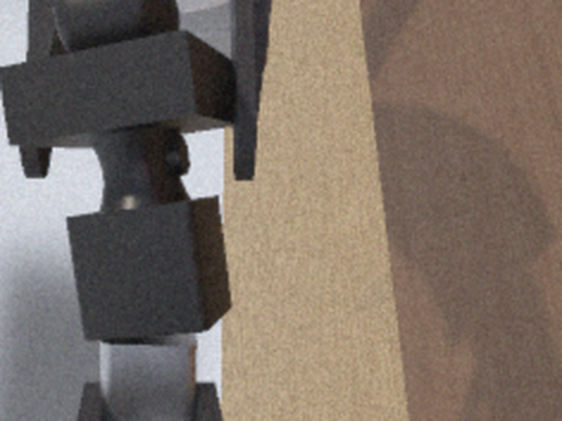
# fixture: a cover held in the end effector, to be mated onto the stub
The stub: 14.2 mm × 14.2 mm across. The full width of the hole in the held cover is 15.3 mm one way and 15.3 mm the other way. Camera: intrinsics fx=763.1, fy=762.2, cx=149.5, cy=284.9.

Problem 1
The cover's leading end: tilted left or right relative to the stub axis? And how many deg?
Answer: Right, 8°

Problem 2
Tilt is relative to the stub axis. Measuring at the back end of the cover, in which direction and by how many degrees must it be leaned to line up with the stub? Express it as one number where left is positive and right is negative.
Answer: -8°

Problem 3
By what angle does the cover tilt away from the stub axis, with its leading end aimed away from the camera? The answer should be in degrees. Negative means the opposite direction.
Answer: -1

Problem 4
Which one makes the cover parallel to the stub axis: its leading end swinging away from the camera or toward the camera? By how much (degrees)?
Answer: Away, 1°

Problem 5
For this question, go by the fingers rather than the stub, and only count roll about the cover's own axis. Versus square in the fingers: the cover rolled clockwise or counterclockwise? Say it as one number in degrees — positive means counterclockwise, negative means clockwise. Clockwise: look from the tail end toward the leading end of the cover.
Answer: -14

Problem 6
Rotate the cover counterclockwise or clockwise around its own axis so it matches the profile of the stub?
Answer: Counterclockwise

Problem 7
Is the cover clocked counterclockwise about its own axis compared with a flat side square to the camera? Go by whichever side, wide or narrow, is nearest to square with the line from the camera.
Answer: No

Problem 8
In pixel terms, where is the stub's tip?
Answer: (151,335)

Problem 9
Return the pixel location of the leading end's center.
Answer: (161,323)

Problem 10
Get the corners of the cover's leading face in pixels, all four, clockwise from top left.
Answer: (80,342), (123,316), (234,307), (208,332)

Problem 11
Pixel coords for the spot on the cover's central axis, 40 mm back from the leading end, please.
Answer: (125,62)

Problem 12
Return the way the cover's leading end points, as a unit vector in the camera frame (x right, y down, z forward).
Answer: [0.14, 0.98, 0.12]

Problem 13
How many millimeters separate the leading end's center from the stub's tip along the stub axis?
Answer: 1.7 mm

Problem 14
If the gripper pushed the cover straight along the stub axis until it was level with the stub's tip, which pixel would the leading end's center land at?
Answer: (161,334)

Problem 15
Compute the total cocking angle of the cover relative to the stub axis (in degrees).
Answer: 8°
